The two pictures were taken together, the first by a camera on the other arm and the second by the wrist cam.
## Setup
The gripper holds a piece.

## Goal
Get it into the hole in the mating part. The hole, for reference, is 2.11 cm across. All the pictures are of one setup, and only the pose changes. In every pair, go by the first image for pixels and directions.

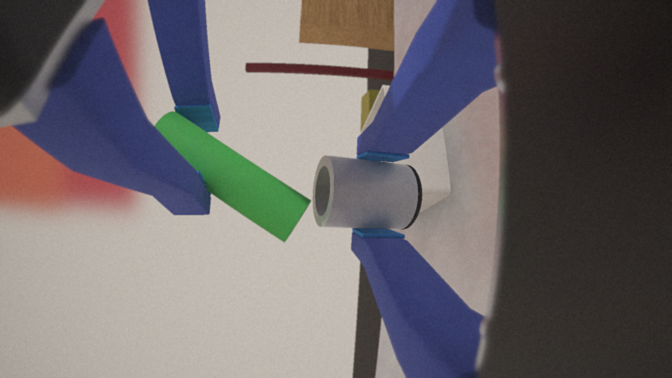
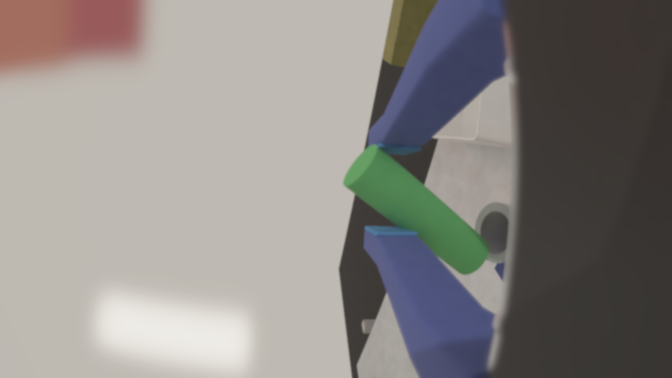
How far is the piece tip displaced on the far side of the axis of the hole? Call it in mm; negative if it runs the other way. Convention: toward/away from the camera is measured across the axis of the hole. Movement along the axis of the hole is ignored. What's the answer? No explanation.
1
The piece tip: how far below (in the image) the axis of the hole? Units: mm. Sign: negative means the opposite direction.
13
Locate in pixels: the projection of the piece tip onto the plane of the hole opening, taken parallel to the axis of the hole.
[319, 222]

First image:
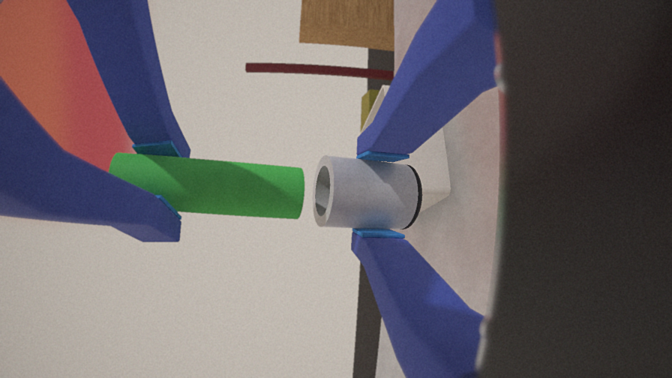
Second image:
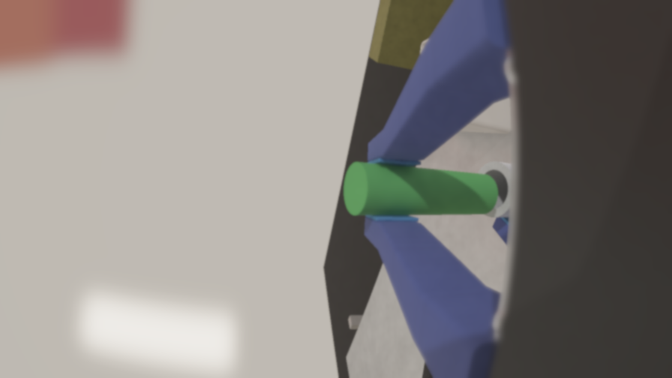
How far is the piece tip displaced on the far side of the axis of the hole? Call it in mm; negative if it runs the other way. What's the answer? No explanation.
-3
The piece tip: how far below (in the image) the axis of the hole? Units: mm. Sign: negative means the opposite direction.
2
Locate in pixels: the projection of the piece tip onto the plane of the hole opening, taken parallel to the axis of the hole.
[323, 195]

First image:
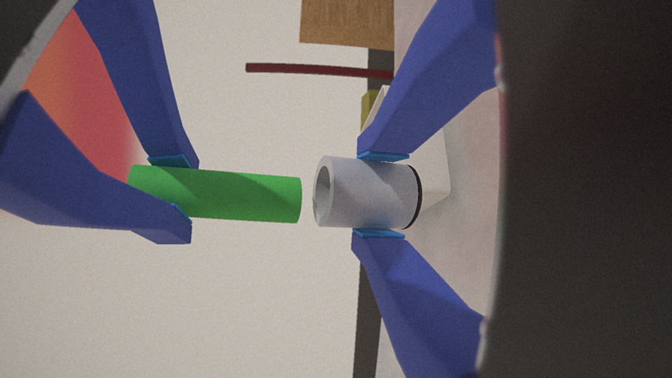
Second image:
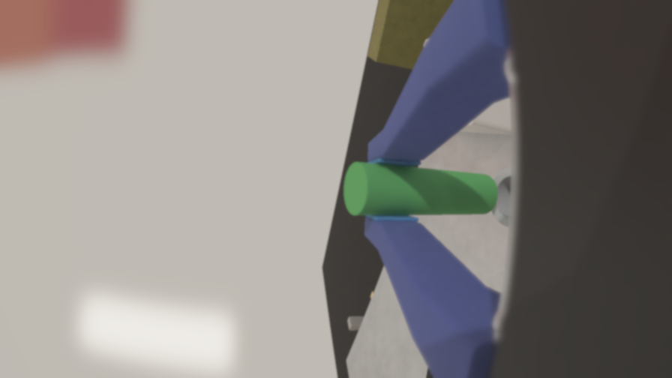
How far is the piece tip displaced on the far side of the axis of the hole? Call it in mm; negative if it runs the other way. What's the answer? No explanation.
12
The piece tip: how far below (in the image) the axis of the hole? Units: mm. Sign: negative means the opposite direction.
5
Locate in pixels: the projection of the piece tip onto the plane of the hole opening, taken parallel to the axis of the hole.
[313, 201]

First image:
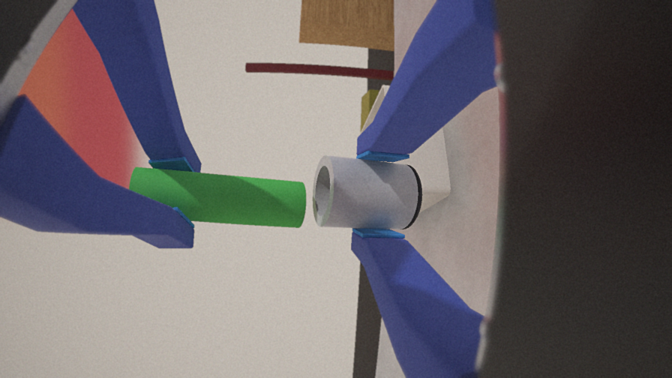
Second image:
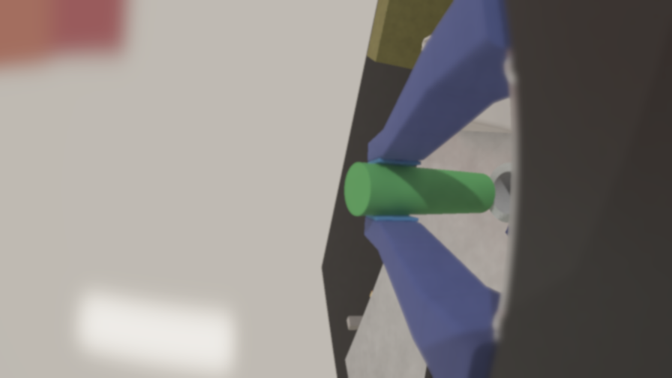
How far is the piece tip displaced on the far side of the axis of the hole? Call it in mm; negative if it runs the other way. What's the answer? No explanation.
12
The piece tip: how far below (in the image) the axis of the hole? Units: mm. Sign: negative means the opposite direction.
7
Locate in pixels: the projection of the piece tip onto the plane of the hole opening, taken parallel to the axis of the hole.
[313, 205]

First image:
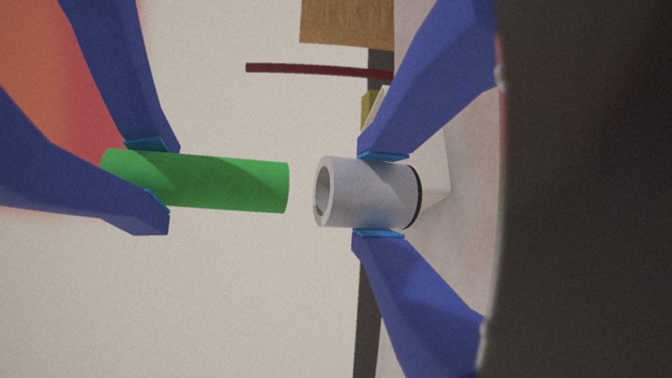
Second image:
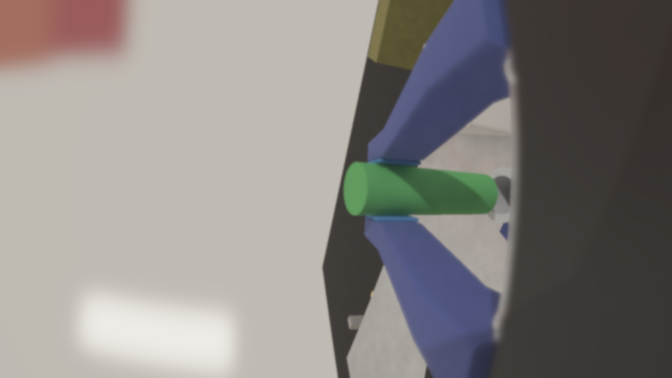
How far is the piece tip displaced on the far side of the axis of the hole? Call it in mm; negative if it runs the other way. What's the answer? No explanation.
0
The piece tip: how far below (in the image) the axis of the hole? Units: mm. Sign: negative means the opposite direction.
0
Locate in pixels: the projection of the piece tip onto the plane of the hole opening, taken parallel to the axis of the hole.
[322, 190]

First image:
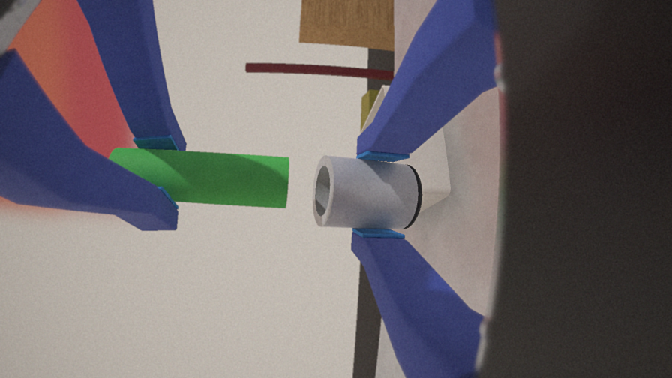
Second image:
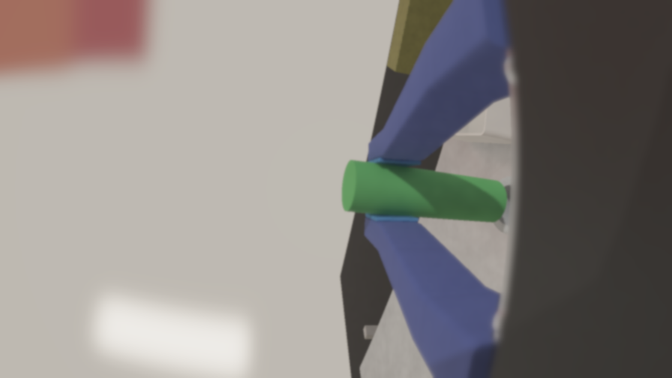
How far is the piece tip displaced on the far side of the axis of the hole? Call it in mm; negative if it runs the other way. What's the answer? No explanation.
-1
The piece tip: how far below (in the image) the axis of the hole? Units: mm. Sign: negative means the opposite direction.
-2
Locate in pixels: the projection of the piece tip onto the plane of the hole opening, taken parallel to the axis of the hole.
[323, 185]
